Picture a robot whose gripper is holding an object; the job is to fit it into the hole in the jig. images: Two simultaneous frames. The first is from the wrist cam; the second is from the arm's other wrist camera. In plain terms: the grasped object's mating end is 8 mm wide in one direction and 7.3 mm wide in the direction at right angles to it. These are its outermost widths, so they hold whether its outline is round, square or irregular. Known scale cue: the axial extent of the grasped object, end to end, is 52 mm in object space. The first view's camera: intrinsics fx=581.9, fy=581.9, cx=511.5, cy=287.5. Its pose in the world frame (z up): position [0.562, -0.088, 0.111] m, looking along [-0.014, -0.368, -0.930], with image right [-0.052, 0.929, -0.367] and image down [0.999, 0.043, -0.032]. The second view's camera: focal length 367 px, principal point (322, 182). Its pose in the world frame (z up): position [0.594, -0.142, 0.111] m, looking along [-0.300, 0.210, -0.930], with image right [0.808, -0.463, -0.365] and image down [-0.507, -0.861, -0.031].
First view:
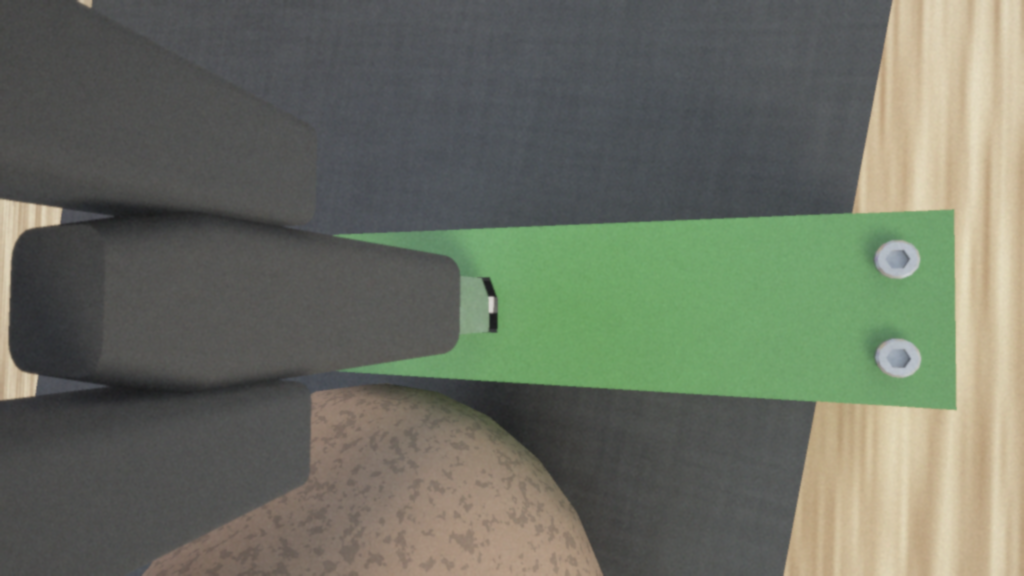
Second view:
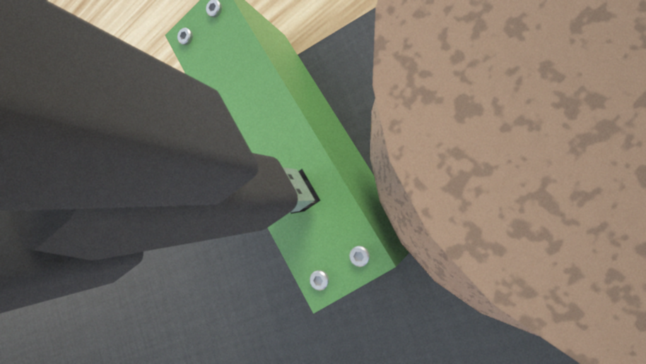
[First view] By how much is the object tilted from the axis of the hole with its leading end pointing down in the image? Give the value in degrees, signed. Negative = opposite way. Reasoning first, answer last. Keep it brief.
Leading end at (463, 304)
50 mm back along its center line: (90, 300)
If it were straight, that would be at (91, 299)
The difference has a component of 1.1 px down in the image
At about 16.76 px/mm, that's 1.1 / 16.76 = 0.1 mm
Its rear end leans asin(0.1 / 50) = 0° that way
Answer: 0
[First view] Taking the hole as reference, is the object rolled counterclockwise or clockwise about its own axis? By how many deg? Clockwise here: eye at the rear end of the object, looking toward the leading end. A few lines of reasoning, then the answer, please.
Across its leading end, its midline runs from (463, 330) to (463, 278)
Matched to the hole, that would run from (463, 330) to (463, 278)
So it's rolled about 0°
Answer: 0°
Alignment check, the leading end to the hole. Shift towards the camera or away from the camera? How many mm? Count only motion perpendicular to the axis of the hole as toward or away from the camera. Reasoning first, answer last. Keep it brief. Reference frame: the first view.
The first view: leading end at (463, 304), hole at (470, 304)
The second view: leading end at (293, 193), hole at (297, 193)
Let g be the gap along the axis, d the offset away from the first view's camera, and s the offset downward in the first view
s ≈ 0.0 mm
In the first view it looks 1.0 mm out along the axis: 0.43 g + 0.9 d = 1.0
In the second view it looks 1.0 mm out along the axis: 0.43 g - 0.48 d - 0.76 s = 1.0
Solving: g = 2.3 mm, d = 0.0 mm
Answer: 0.0 mm
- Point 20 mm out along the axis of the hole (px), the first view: (392, 303)
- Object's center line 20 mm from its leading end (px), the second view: (241, 193)
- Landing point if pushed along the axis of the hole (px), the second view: (297, 193)
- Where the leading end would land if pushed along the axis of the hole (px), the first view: (470, 304)
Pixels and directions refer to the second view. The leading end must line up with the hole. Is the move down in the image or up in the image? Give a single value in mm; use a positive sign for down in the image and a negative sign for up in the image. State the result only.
0.0
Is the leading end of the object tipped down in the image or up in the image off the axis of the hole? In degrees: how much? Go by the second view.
0°
